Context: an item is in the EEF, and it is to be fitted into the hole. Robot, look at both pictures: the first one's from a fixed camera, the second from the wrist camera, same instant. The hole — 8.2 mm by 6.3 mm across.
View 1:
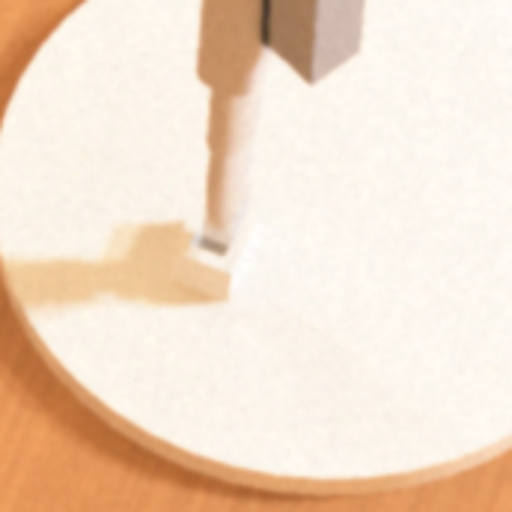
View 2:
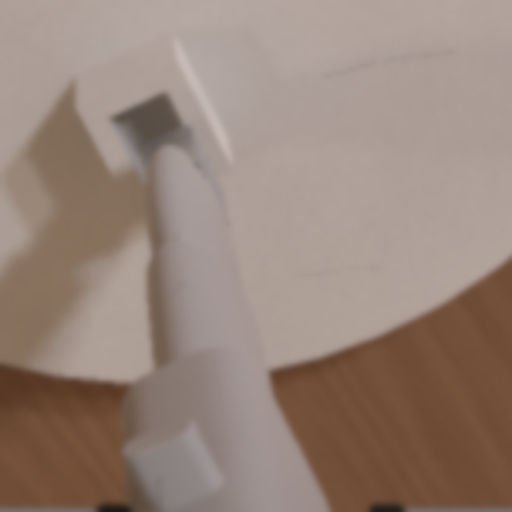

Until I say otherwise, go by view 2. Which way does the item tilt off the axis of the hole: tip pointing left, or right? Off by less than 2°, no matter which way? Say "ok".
ok

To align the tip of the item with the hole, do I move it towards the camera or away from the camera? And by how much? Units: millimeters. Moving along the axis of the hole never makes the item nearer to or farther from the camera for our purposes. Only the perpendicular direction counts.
0.7 mm towards

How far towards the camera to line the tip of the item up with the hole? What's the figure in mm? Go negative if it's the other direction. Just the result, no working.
+0.7
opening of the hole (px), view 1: x=217, y=231
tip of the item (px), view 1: x=225, y=225
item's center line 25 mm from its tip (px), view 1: x=233, y=139
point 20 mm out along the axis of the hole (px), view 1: x=223, y=164
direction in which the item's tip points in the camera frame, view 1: [0.00, 0.45, 0.89]
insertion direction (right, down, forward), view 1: [0.00, 0.45, 0.89]
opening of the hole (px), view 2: x=155, y=139
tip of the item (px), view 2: x=180, y=164
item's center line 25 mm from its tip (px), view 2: x=200, y=290
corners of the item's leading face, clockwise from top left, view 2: x=139, y=144, x=190, y=121, x=221, y=184, x=171, y=206
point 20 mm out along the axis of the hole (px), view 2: x=166, y=230
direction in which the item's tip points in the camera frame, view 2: [-0.03, -0.31, 0.95]
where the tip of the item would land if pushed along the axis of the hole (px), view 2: x=177, y=143
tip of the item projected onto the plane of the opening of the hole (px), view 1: x=223, y=242

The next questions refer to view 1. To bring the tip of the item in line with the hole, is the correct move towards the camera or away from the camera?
away

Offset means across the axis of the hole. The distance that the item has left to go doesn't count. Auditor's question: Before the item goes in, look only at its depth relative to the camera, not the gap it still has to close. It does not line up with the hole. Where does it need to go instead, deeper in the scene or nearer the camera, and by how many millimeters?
Deeper in the scene, 1.9 mm
